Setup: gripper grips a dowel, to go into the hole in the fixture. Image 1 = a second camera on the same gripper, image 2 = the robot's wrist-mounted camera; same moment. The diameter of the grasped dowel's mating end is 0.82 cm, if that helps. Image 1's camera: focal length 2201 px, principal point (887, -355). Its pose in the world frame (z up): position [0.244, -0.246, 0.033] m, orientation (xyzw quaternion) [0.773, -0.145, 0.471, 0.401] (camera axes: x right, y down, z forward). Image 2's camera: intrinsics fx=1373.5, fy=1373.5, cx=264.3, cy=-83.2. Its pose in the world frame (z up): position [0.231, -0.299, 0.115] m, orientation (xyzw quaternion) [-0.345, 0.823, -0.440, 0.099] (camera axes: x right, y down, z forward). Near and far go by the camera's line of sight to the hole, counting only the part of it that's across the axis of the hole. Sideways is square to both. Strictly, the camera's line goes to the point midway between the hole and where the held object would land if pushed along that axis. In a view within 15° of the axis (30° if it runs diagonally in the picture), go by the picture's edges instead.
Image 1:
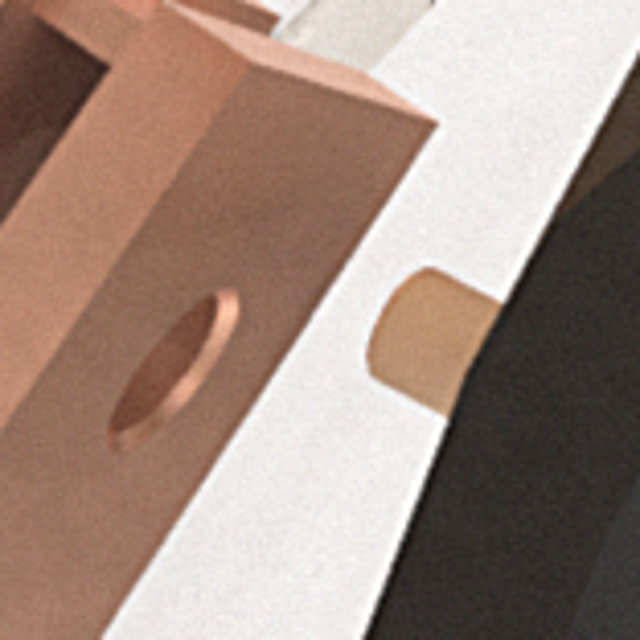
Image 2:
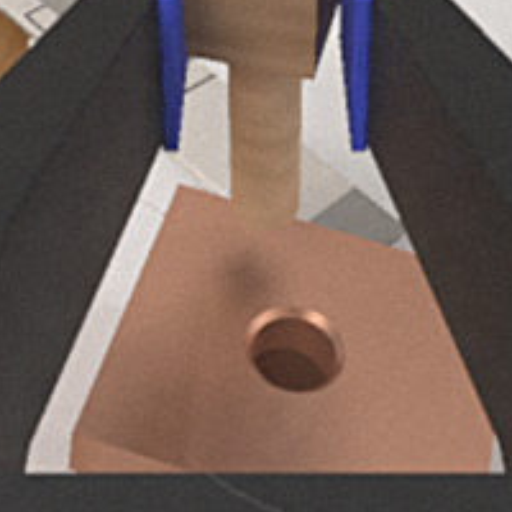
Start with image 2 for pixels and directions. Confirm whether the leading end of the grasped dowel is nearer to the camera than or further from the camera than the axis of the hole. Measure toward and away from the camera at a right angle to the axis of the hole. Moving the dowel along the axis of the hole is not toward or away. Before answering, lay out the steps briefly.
Image 2: tip at (265, 205), hole at (295, 348)
Image 1: tip at (397, 318), hole at (174, 370)
Let g be the gap along the axis, d the offset away from image 2's camera, and s the offset to the right in image 2
s ≈ -7.1 mm
In image 2 it looks 14.7 mm out along the axis: 0.6 g + 0.8 d + 0.03 s = 14.7
In image 1 it looks 9.9 mm out along the axis: 0.95 g + 0.3 d + 0.09 s = 9.9
Solving: g = 6.8 mm, d = 13.5 mm
Final answer: further
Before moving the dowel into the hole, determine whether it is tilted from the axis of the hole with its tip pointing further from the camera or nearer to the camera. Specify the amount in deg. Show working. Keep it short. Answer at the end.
If it were straight, the dowel would be seen about 42° from end-on
It's seen about 39° from end-on
Its back end leans 42 - 39 = 3° nearer to the camera, so its tip points further from the camera
Final answer: further, 3 degrees
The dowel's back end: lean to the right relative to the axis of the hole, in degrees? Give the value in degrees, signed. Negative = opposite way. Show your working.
Tip at (265, 205)
30 mm back along its center line: (265, 21)
If it were straight, that would be at (305, 15)
The difference has a component of 37.2 px to the left
At about 9.5 px/mm, that's 37.2 / 9.5 = 3.9 mm
Its back end leans asin(3.9 / 30) = 7° that way, so its tip points to the right
Final answer: -7
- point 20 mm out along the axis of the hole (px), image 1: (429, 556)
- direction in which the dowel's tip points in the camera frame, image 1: [-0.89, -0.35, 0.28]
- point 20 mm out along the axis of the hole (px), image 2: (324, 232)
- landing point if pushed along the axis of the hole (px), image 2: (257, 242)
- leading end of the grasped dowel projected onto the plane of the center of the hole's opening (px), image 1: (319, 264)
